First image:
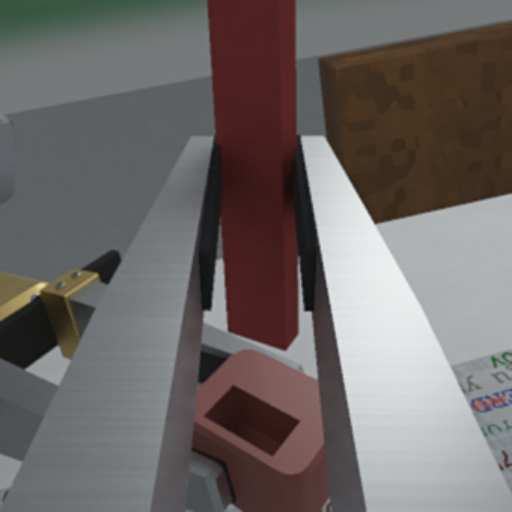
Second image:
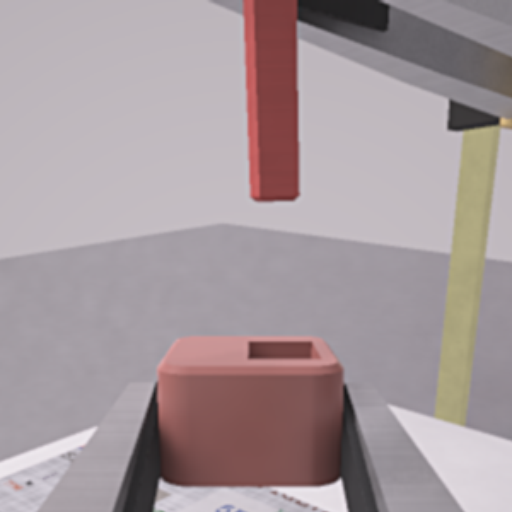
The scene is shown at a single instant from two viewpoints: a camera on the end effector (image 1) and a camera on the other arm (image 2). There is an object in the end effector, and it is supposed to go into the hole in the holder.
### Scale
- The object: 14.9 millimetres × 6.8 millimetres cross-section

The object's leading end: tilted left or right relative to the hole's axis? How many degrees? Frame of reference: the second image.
right, 2°
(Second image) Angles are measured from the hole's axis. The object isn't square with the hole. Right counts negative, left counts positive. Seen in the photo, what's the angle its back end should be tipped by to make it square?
-2°
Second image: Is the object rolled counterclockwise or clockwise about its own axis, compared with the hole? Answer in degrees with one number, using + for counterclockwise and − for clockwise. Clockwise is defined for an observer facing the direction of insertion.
6
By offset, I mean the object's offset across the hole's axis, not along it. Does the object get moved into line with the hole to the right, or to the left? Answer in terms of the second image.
right
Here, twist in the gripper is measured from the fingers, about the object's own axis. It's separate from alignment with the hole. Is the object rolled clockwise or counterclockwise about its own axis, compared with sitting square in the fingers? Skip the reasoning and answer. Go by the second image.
clockwise
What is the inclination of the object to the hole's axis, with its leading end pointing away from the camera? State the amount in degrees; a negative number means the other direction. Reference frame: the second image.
3
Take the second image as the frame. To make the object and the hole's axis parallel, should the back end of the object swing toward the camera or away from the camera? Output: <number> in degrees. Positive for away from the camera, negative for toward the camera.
3
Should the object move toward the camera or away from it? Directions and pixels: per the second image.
toward
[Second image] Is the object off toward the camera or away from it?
away
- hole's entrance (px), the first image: (251, 418)
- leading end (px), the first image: (263, 335)
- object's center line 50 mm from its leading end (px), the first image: (255, 130)
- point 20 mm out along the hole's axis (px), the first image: (250, 356)
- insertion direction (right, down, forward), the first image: [0.03, 0.90, 0.43]
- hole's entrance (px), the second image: (282, 349)
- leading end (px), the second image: (273, 201)
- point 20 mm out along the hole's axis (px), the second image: (283, 237)
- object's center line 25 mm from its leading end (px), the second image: (269, 46)
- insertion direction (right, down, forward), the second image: [0.00, 0.97, 0.24]
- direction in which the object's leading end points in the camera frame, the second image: [0.04, 0.96, 0.29]
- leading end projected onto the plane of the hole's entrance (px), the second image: (272, 347)
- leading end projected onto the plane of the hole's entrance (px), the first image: (264, 418)
